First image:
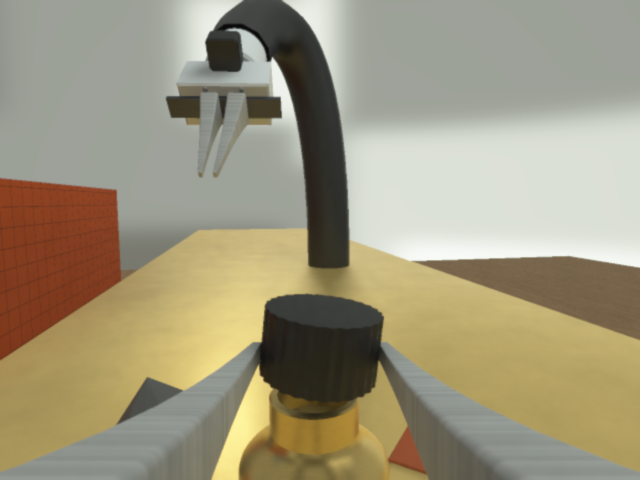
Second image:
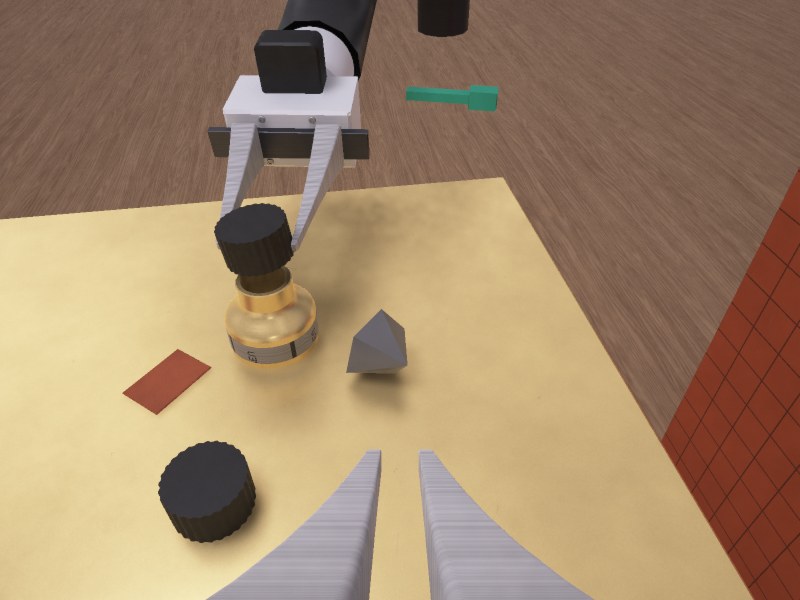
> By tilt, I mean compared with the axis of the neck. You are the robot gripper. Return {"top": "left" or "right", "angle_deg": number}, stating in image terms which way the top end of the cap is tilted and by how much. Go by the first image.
{"top": "right", "angle_deg": 6}
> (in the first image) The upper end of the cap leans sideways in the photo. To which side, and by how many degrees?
Right, 6°
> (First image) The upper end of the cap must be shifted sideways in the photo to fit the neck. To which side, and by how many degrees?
Left, 6°
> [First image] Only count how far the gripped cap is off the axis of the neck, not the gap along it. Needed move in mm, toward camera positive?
-7 mm
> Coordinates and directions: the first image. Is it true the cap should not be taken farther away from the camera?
No
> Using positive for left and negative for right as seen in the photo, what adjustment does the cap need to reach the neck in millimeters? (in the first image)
+1 mm
